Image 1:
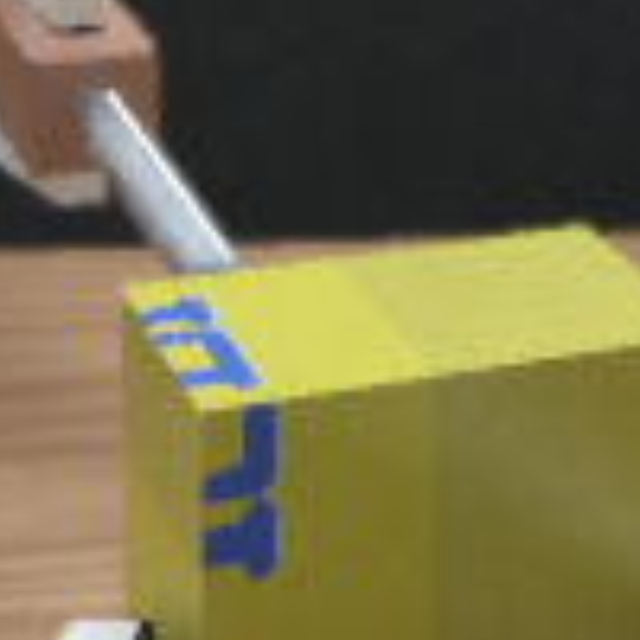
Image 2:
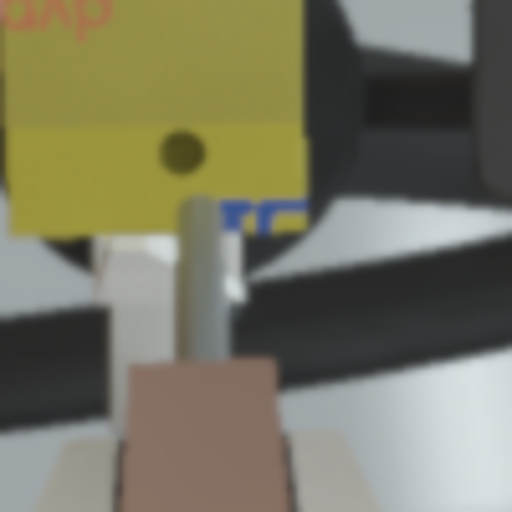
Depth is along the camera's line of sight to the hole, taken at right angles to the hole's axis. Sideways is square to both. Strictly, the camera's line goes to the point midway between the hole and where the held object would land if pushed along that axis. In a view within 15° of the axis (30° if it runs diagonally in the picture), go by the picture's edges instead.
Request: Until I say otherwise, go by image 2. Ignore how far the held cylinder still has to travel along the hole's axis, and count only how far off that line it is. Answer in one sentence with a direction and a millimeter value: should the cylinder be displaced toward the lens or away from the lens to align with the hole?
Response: It should be displaced 2.9 mm away from the lens.

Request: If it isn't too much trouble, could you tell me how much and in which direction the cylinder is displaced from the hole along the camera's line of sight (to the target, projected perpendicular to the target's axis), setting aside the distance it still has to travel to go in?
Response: 2.9 mm toward the camera

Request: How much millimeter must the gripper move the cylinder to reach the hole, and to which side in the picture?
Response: 1.9 mm to the left

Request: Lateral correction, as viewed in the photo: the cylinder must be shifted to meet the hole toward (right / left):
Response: Left

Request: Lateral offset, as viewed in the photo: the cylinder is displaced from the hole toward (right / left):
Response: Right
